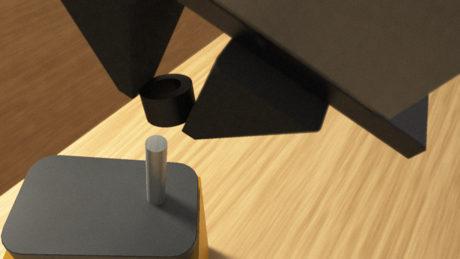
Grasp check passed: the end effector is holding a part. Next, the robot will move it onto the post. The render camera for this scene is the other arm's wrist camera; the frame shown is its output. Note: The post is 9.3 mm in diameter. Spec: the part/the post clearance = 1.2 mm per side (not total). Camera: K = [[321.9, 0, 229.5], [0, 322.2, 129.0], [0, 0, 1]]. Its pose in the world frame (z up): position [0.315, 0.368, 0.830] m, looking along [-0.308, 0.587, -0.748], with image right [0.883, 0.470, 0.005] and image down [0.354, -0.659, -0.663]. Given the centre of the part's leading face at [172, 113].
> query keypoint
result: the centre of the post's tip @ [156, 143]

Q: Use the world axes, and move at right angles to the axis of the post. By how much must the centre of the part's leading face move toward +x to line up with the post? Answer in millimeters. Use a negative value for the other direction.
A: -4
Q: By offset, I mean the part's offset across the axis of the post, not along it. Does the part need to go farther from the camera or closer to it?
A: Closer to the camera, by 2 mm.
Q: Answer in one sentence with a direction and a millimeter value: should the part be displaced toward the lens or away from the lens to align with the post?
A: It should be displaced 2 mm toward the lens.
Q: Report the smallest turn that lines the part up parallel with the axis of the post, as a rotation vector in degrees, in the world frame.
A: [3, 19, -2]
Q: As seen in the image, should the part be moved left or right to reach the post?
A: Left
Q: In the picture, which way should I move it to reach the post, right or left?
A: left
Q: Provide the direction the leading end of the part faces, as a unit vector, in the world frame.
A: [0.18, -0.14, -0.97]
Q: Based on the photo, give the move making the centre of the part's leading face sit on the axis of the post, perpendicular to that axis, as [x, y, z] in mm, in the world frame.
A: [-3.7, -4.8, 0.9]
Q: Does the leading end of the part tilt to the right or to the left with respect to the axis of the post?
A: Right
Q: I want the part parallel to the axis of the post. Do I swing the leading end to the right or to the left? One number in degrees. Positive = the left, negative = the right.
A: 13
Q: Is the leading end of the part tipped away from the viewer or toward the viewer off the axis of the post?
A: Toward
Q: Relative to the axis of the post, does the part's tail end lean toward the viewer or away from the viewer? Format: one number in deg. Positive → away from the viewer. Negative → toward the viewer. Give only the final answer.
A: 14
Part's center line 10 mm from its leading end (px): [166, 90]
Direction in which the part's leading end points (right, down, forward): [0.09, 0.80, 0.59]
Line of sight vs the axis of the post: 39°
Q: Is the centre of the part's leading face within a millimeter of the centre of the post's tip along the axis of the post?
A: No
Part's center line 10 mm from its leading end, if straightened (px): [173, 94]
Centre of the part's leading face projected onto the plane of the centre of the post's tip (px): [170, 140]
